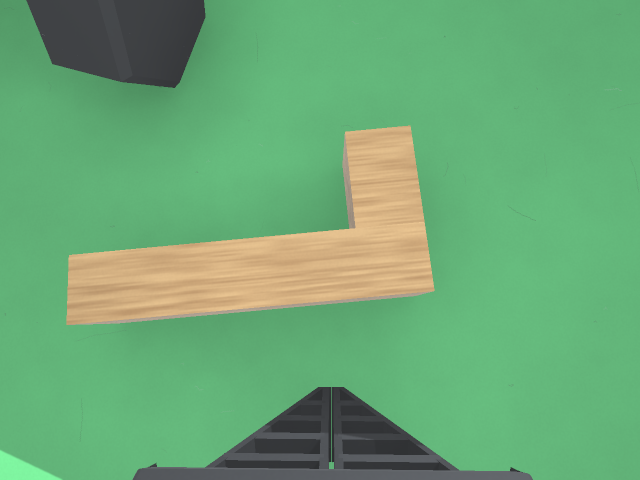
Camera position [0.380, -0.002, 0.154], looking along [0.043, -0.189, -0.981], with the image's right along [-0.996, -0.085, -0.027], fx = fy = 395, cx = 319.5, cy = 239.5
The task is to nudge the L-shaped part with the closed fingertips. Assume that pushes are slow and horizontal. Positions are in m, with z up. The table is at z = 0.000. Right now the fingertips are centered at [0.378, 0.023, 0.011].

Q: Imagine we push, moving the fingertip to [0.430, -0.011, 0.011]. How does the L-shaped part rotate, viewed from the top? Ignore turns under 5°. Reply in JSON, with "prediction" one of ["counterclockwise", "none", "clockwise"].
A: {"prediction": "clockwise"}

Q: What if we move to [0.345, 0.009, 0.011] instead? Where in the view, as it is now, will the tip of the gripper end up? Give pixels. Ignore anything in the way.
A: [429, 357]

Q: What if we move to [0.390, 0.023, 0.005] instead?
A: [299, 387]
